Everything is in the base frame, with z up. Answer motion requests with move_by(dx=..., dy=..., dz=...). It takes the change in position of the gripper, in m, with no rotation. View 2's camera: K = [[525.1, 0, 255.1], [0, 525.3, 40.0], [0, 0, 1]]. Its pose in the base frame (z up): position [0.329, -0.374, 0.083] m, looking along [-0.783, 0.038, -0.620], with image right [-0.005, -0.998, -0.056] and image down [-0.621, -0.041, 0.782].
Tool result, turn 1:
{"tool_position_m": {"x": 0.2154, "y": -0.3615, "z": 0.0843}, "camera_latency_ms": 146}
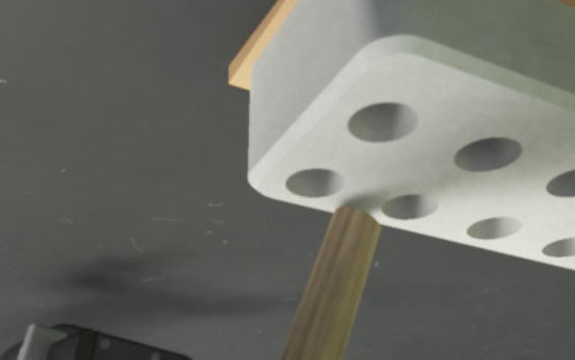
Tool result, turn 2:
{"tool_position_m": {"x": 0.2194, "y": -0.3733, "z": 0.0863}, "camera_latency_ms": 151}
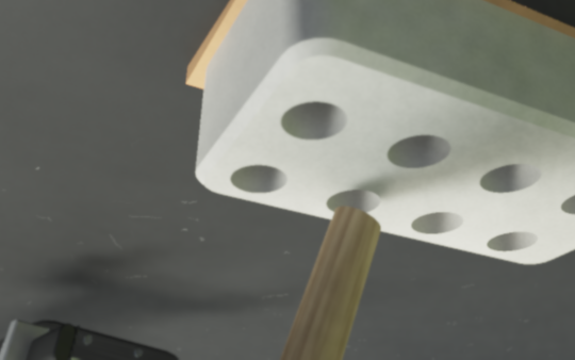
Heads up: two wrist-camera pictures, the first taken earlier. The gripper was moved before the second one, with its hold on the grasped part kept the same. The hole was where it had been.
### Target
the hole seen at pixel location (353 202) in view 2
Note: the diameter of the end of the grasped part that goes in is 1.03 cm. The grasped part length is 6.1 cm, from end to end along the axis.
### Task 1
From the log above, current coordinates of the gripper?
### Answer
{"x": 0.2194, "y": -0.3733, "z": 0.0863}
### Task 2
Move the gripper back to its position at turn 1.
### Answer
move_by(dx=-0.0040, dy=0.0118, dz=-0.0020)
